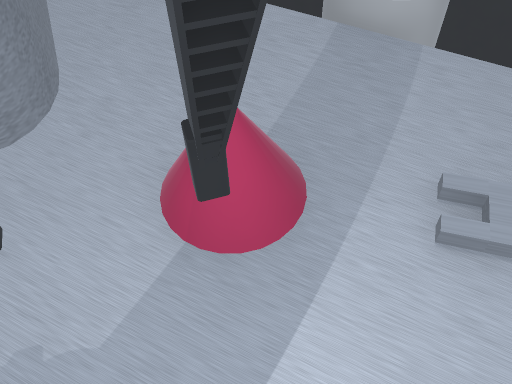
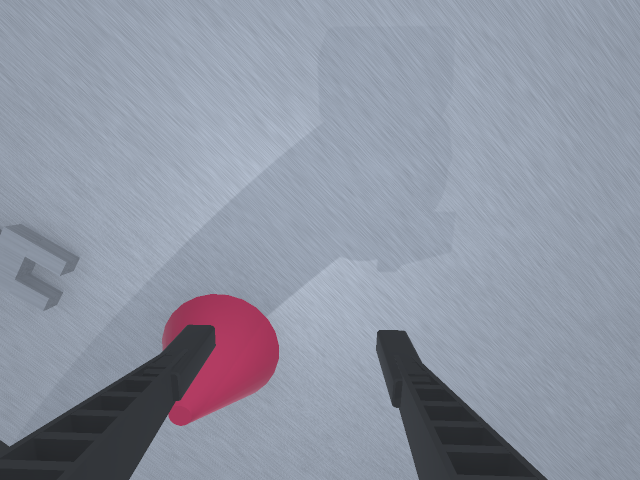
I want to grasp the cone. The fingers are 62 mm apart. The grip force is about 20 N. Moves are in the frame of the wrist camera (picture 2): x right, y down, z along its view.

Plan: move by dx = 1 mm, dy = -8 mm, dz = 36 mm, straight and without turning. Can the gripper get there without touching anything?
Yes.
